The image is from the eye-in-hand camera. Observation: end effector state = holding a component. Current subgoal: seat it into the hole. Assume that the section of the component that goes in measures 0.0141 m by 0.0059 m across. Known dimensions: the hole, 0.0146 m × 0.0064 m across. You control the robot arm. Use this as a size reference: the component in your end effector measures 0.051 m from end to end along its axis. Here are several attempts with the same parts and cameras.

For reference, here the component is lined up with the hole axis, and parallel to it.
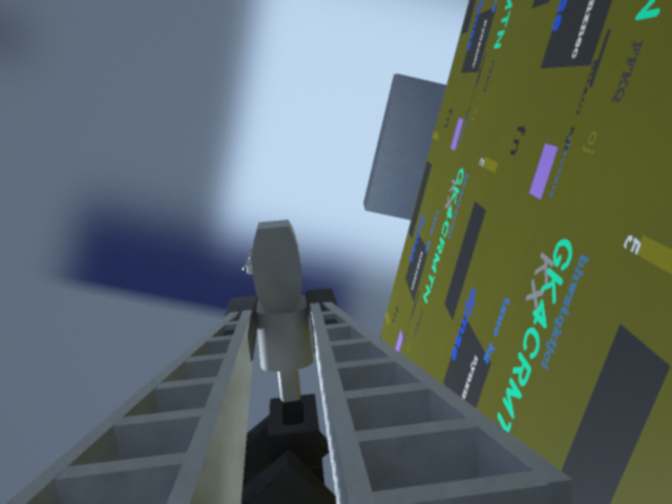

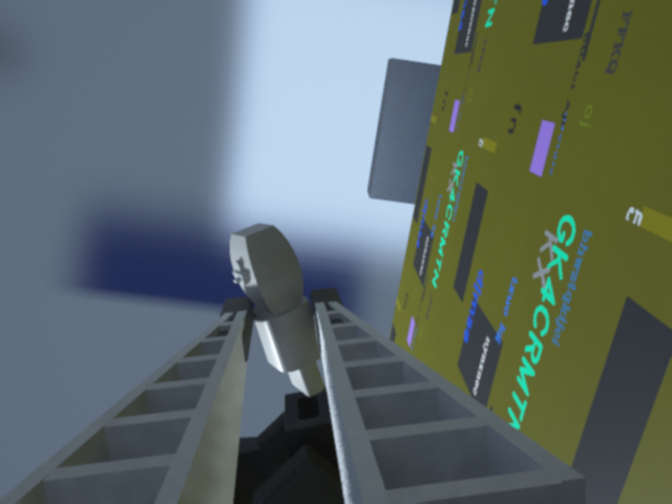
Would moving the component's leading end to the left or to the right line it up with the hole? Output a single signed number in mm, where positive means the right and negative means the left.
-1.3

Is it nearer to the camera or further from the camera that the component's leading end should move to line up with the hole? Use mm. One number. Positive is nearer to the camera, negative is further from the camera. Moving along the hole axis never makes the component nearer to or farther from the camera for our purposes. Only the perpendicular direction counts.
-1.6
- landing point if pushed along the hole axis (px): [312, 408]
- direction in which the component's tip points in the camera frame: [0.30, 0.92, 0.26]

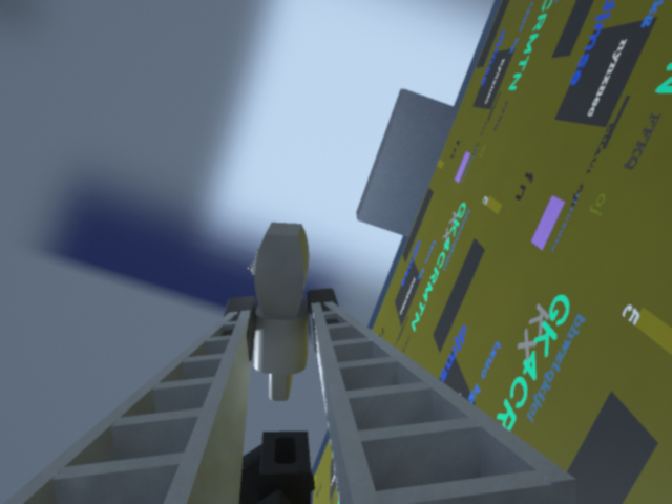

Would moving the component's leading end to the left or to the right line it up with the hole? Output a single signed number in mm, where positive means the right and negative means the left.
+1.6

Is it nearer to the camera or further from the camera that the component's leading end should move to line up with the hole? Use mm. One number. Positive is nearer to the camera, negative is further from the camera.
+4.5
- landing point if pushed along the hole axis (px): [280, 442]
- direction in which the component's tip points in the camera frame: [-0.05, 0.95, 0.32]

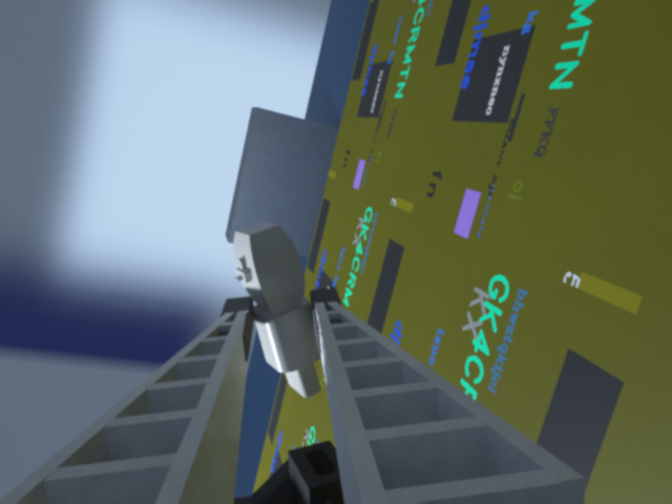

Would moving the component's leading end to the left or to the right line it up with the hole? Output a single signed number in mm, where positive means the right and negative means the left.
+2.7
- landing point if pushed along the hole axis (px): [311, 462]
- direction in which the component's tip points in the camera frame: [0.25, 0.93, 0.25]

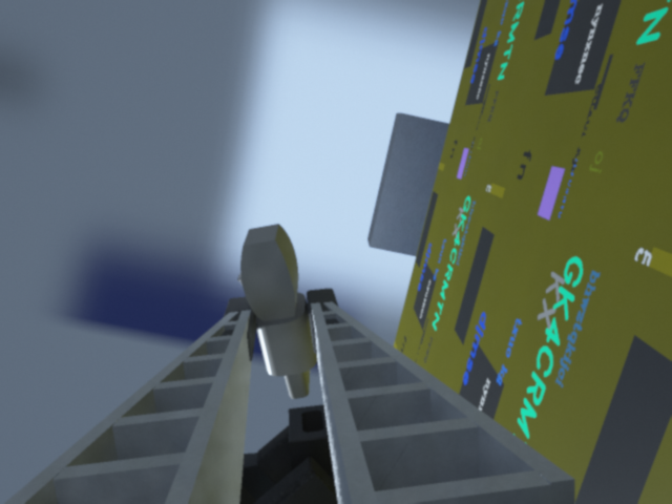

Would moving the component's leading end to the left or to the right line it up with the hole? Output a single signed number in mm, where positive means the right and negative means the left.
+2.5

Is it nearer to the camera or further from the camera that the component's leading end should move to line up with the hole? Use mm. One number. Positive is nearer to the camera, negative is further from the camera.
+4.4
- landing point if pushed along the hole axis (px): [303, 415]
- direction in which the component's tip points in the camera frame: [0.19, 0.90, 0.39]

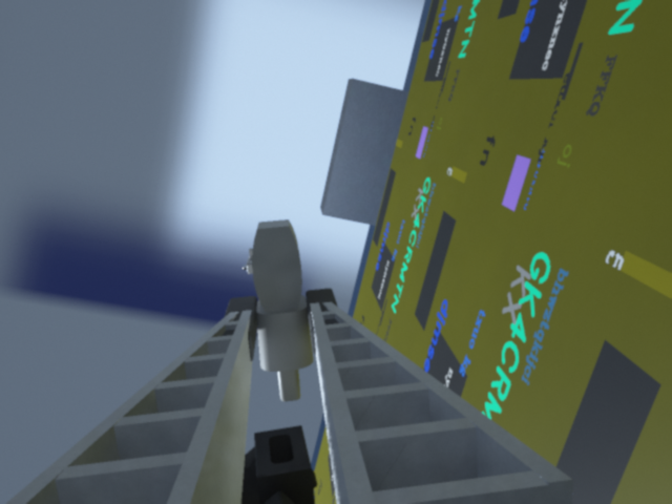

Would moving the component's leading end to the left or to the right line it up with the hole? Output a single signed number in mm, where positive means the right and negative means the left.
-4.6

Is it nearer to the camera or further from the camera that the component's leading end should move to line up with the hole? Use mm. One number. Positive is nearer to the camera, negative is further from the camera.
+10.7
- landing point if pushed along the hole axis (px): [294, 427]
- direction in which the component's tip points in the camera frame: [0.08, 0.97, 0.21]
